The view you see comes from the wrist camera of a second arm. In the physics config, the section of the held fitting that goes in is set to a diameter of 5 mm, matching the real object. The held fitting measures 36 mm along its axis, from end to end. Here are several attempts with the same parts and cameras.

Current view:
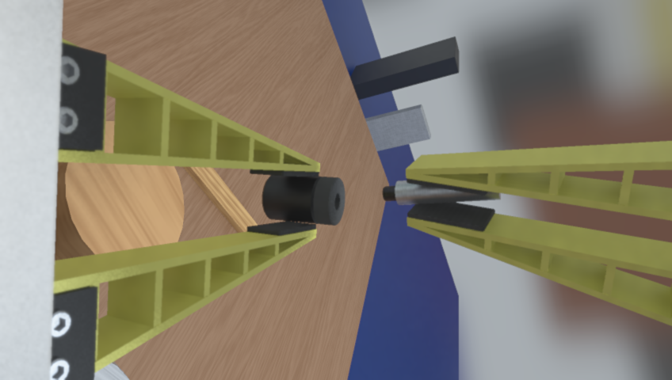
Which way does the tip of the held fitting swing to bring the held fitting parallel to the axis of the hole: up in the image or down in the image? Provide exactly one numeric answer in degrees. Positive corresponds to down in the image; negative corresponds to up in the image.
-7
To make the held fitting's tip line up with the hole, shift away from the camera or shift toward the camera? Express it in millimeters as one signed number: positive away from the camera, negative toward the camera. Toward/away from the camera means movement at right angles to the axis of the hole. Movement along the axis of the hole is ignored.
2
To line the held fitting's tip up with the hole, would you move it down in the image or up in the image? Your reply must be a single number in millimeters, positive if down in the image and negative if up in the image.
4
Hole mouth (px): (337, 201)
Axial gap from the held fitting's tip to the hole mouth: 17 mm

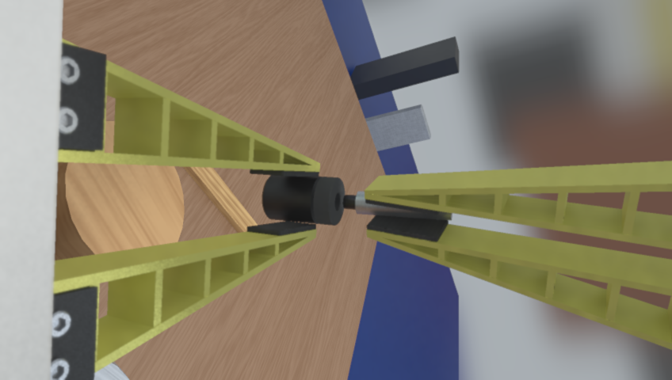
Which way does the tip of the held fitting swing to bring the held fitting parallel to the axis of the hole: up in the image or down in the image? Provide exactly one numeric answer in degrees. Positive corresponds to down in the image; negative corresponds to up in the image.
-1
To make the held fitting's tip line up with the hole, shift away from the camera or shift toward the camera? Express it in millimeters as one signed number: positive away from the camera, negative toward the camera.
0
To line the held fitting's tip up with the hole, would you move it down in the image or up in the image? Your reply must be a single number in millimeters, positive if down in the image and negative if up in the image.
0
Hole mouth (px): (337, 201)
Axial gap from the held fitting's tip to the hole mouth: 2 mm

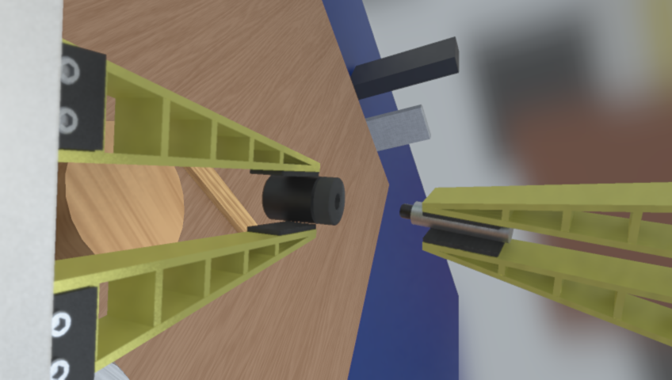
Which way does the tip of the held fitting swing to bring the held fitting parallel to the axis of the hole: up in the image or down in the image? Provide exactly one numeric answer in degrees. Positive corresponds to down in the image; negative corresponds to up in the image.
5
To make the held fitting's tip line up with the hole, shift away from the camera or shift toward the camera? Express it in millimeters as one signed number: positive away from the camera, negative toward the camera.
-6
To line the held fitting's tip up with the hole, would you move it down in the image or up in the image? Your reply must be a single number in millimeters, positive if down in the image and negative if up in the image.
-1
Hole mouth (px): (337, 201)
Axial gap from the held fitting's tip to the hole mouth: 21 mm

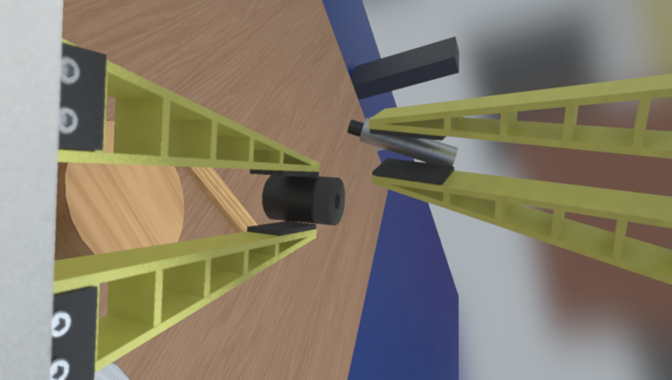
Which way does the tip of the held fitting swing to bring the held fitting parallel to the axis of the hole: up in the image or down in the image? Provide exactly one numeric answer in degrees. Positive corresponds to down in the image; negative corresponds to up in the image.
15
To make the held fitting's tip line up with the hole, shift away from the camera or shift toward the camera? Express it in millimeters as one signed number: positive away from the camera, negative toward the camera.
3
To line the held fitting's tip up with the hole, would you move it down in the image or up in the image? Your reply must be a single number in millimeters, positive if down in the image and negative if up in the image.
26
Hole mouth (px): (337, 201)
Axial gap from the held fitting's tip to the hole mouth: 4 mm

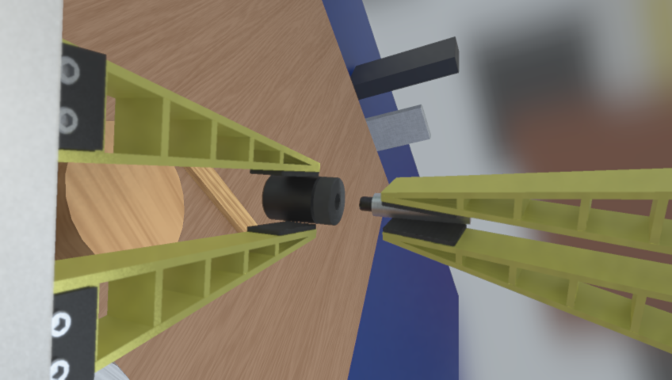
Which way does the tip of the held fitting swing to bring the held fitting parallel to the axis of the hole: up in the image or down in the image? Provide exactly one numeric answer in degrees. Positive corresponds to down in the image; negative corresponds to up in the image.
0
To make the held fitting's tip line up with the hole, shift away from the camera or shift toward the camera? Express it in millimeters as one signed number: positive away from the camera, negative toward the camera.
0
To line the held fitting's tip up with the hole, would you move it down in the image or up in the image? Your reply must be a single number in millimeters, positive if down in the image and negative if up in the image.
0
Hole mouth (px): (337, 201)
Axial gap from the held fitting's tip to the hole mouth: 8 mm

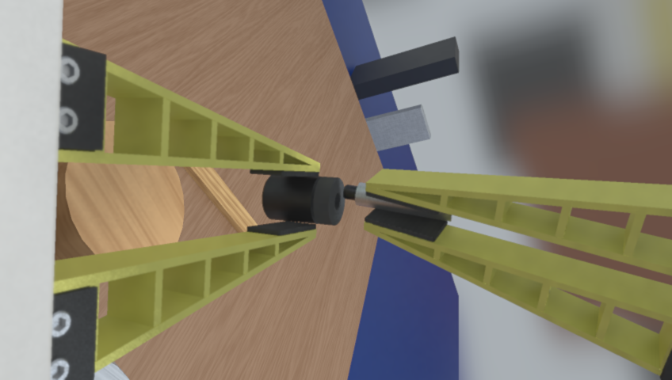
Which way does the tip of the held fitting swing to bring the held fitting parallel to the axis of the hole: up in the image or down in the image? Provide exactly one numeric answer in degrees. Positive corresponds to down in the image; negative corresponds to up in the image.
5
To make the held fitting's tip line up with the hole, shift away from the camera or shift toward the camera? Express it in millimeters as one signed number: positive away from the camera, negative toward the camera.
2
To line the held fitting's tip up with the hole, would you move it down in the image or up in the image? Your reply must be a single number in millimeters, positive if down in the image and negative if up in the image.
4
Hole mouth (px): (337, 201)
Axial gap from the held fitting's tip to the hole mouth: 3 mm

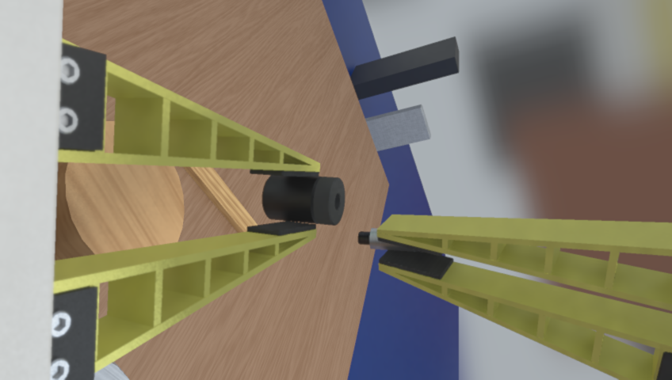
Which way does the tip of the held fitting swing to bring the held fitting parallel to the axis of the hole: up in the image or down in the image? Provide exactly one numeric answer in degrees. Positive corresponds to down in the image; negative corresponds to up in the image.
-3
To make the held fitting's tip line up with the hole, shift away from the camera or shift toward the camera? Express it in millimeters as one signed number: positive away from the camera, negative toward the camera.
-19
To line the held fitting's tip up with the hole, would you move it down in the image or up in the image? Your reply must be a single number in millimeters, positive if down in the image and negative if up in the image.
-12
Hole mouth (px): (337, 201)
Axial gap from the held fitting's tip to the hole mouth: 3 mm

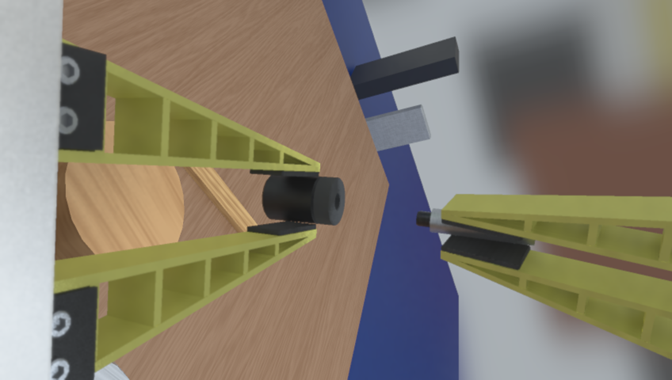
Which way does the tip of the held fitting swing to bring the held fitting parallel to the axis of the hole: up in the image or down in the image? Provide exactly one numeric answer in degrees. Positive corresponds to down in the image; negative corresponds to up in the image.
2
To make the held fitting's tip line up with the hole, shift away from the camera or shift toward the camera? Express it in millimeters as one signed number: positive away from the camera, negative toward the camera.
-1
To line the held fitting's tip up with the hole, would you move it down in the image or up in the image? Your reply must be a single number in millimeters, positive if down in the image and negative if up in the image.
-3
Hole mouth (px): (337, 201)
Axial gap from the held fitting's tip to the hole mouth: 27 mm
